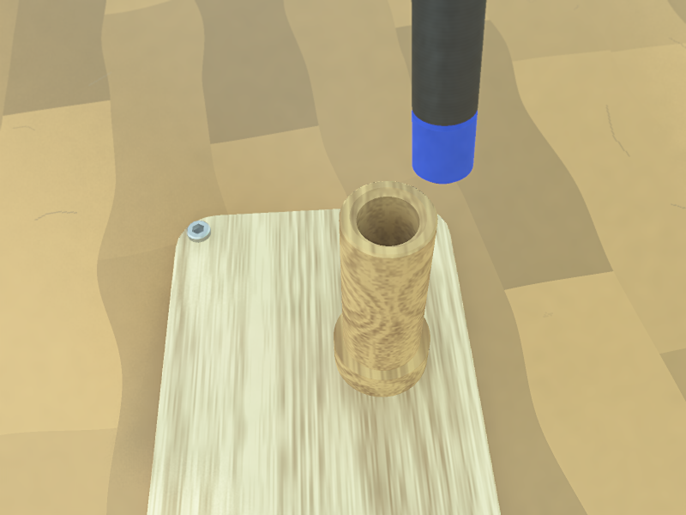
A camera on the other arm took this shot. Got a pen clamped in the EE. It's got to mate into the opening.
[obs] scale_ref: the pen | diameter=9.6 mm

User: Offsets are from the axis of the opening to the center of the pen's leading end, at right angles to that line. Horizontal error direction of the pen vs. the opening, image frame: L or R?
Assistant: R
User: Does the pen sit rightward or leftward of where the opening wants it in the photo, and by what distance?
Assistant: Rightward, 8 mm
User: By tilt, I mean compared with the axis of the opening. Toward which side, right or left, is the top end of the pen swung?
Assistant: left
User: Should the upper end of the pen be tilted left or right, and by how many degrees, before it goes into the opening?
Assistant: Right, 4 degrees
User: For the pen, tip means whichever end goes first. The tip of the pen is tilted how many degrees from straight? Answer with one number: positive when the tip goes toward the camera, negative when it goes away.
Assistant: +6°
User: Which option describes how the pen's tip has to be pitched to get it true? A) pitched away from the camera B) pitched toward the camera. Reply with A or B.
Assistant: A
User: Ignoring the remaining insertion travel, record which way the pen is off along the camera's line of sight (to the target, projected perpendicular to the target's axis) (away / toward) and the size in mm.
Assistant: Away, 6 mm
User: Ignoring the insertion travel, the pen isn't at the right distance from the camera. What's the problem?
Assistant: It's too far from the camera.
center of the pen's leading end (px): x=442, y=168
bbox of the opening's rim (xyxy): [356, 192, 420, 241]
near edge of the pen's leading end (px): x=441, y=184
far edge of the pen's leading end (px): x=443, y=152
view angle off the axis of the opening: 39 deg
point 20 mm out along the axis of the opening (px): x=393, y=125
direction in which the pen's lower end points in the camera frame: [0.08, 0.67, 0.73]
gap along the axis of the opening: 0.006 m
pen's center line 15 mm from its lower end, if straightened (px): x=452, y=95
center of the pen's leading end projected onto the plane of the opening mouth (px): x=439, y=191
